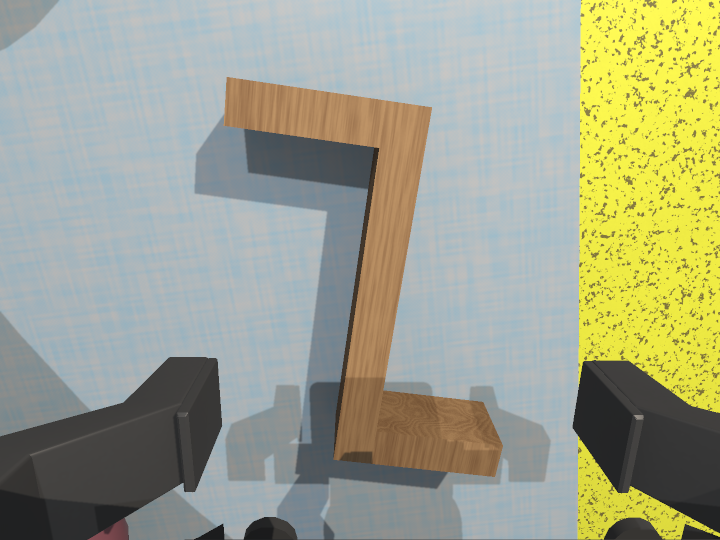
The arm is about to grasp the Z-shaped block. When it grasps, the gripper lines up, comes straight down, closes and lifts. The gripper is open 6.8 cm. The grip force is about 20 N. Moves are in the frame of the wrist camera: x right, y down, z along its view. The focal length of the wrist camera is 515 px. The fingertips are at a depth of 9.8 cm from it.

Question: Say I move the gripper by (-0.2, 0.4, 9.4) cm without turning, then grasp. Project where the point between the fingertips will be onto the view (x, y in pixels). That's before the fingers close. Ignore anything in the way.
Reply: (375, 344)

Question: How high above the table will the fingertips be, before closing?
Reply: 1.7 cm

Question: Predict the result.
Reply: It's held firmly, and lifts cleanly.

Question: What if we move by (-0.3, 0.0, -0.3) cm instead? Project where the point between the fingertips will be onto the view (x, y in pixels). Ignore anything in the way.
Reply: (387, 398)

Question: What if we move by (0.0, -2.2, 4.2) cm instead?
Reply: (387, 273)

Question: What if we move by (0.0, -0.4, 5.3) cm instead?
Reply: (385, 337)

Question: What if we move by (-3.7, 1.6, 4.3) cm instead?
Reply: (254, 413)
